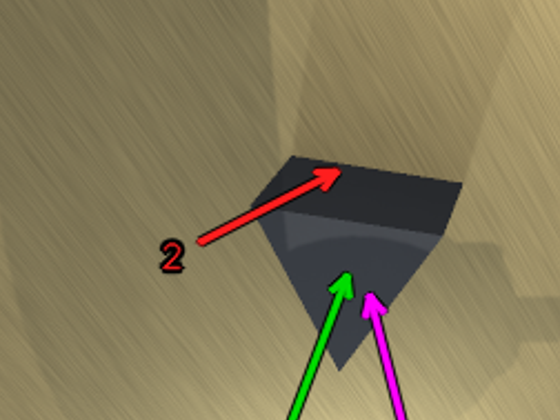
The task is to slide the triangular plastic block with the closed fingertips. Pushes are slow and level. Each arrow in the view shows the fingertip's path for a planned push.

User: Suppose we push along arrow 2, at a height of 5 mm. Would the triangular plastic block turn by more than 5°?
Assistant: Yes

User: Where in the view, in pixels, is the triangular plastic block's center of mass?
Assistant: (360, 244)

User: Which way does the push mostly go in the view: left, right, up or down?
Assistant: right
